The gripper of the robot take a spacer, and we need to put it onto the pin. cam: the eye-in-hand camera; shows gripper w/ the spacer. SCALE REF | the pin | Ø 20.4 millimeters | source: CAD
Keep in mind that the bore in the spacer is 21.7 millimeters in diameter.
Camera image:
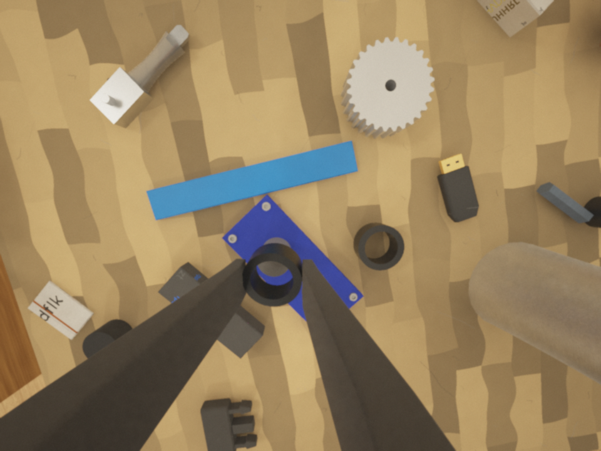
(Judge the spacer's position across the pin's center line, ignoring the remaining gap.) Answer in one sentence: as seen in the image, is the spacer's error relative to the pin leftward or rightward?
Its error is rightward.

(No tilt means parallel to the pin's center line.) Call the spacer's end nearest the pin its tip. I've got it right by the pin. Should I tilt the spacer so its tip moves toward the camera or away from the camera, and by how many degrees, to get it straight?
Tip away from the camera, 10°

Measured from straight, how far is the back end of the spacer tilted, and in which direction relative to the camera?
10°, away from the camera

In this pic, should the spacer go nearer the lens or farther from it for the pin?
Nearer

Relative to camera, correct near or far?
Near
